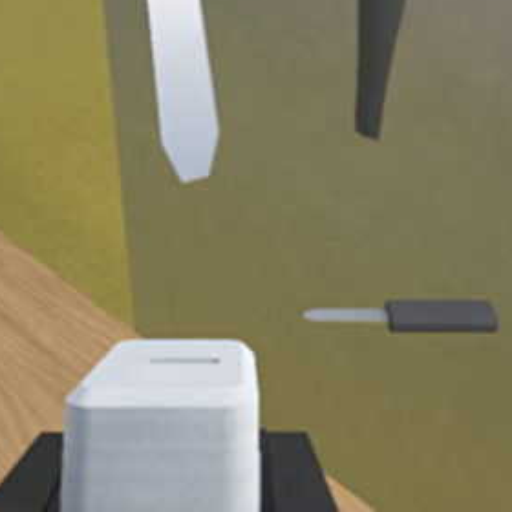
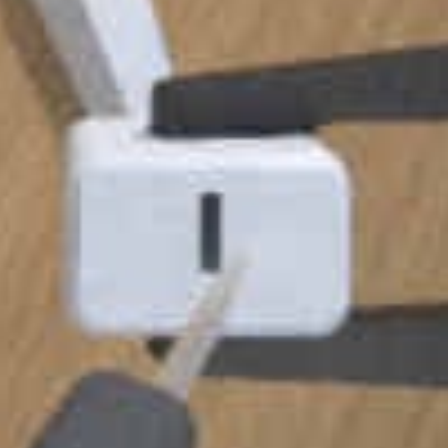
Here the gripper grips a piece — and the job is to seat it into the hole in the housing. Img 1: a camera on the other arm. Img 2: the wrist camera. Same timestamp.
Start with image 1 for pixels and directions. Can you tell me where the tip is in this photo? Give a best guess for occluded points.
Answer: (195, 179)

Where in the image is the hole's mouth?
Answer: (184, 360)

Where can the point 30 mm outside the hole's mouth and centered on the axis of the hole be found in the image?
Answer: (186, 180)

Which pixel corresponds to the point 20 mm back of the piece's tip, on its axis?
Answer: (183, 81)

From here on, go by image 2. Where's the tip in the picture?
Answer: (240, 268)

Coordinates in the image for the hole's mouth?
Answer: (210, 233)

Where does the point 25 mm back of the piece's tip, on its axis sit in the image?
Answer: (197, 341)

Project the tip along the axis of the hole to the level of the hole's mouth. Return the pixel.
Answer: (216, 223)

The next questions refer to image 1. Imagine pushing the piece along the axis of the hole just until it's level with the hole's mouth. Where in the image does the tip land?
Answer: (193, 361)

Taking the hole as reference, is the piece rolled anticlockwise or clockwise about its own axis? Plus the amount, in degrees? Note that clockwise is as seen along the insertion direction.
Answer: 16 degrees clockwise

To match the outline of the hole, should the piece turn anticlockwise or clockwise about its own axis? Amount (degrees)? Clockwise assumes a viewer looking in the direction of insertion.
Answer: 16 degrees anticlockwise

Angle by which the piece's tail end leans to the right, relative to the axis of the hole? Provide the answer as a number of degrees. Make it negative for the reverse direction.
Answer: -7

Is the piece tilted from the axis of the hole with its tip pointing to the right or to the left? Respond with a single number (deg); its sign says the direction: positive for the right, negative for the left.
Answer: 7

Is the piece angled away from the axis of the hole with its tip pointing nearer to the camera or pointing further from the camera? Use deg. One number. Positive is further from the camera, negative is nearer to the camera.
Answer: -19

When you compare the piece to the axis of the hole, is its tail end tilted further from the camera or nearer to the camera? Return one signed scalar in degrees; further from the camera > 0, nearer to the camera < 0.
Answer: 19

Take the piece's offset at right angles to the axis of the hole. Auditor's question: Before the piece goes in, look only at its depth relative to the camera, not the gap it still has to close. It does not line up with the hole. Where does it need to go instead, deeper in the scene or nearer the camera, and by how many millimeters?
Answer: Deeper in the scene, 1.0 mm
